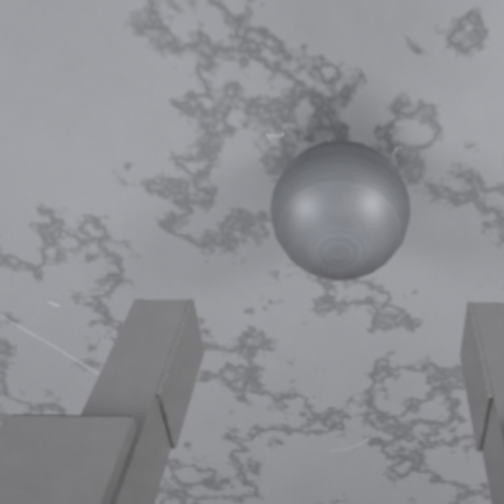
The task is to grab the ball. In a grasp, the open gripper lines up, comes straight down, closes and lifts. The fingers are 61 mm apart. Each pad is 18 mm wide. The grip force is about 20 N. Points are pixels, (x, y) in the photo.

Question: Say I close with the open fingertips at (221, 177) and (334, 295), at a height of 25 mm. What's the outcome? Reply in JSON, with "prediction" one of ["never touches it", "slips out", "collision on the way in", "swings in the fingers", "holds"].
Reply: {"prediction": "slips out"}
